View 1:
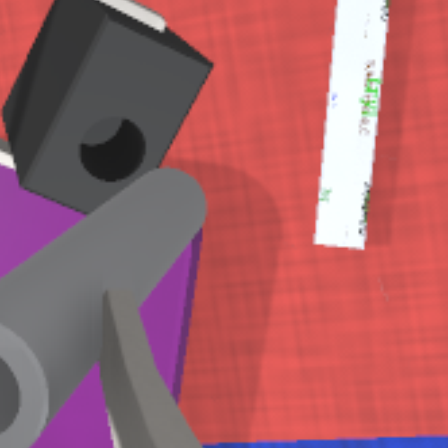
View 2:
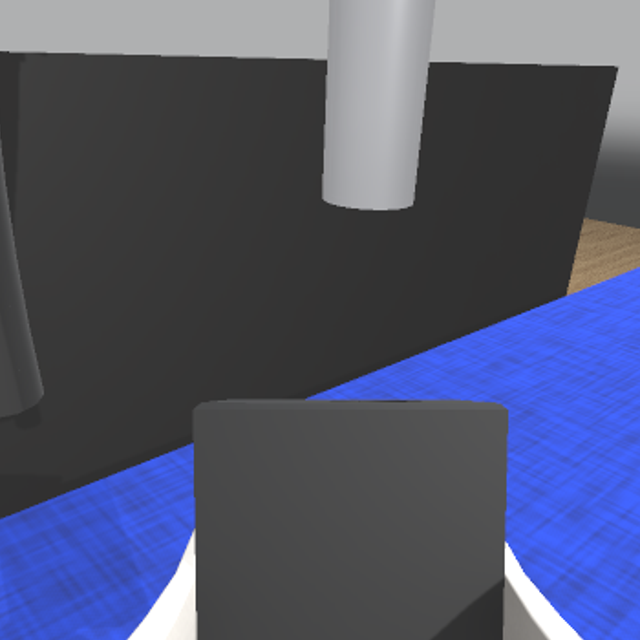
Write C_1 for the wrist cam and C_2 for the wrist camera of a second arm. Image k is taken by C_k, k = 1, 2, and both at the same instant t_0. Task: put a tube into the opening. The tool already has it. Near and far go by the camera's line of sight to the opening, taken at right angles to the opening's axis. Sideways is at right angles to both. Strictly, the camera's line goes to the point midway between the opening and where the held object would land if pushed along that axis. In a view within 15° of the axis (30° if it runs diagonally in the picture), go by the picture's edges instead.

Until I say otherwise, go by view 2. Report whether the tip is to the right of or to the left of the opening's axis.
Left
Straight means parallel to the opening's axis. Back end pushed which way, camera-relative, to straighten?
Away from the camera.
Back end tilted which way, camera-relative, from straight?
Toward the camera.
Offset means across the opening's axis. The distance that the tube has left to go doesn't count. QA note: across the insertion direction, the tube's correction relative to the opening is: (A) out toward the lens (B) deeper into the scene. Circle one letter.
A
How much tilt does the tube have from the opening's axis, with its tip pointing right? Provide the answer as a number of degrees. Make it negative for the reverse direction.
-4.3
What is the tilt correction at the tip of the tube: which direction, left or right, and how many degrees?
Right, 4.3°
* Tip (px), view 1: (167, 206)
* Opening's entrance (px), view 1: (112, 149)
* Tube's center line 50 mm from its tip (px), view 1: (94, 276)
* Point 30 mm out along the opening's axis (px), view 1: (142, 199)
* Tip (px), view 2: (367, 199)
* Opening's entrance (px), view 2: (376, 401)
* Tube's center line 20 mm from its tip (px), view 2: (378, 53)
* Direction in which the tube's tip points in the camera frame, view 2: [-0.04, 0.85, 0.53]
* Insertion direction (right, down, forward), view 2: [0.00, 1.00, 0.08]
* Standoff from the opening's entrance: 32 mm
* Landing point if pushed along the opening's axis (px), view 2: (366, 400)
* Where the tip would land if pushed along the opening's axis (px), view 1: (132, 151)
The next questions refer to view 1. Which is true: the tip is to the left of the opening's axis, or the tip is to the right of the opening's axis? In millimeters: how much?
Right, 3 mm
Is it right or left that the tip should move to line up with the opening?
Left
